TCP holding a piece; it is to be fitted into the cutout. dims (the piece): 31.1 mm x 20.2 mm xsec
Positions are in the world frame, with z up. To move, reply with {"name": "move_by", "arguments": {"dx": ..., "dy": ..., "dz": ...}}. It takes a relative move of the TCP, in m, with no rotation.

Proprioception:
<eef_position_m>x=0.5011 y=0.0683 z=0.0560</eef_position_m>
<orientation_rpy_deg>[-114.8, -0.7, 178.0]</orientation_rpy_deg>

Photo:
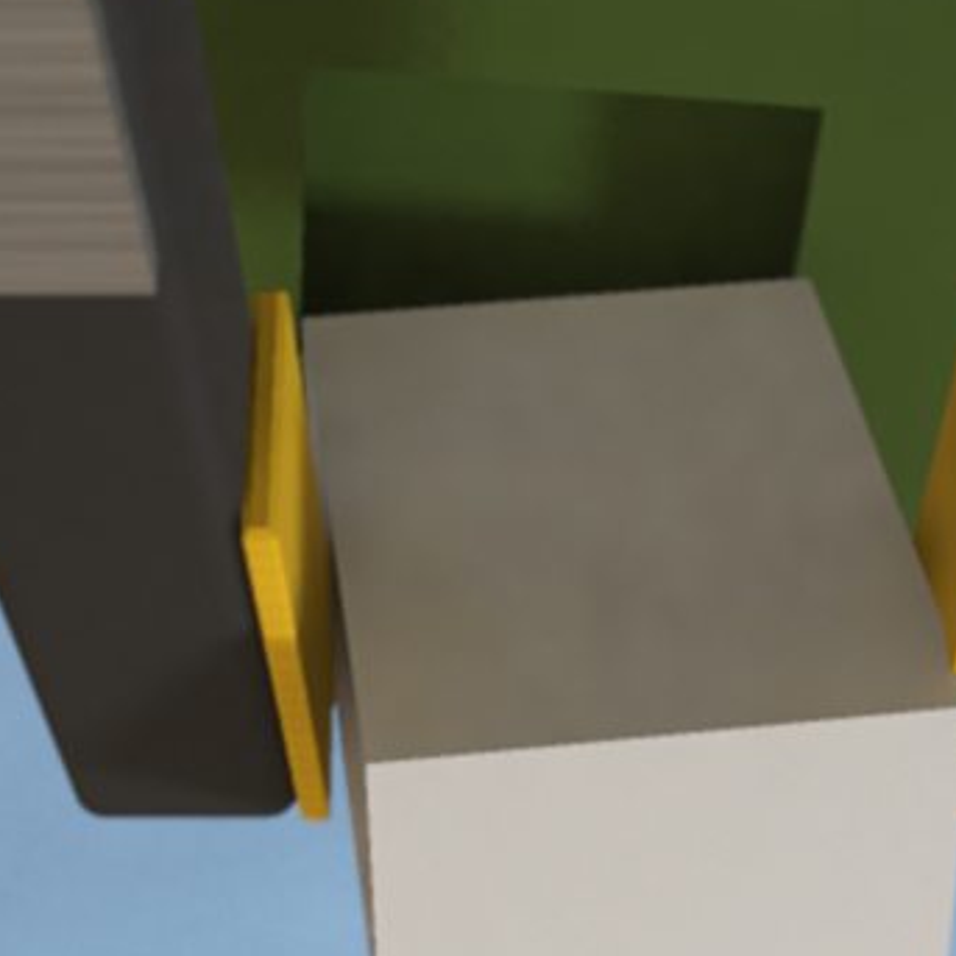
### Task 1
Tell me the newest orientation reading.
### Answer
[-114.8, -0.7, 178.0]

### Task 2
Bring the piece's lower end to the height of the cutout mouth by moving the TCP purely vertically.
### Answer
{"name": "move_by", "arguments": {"dx": 0.0000, "dy": 0.0000, "dz": -0.0218}}

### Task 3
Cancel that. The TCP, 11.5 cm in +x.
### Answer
{"name": "move_by", "arguments": {"dx": 0.1150, "dy": 0.0000, "dz": 0.0000}}
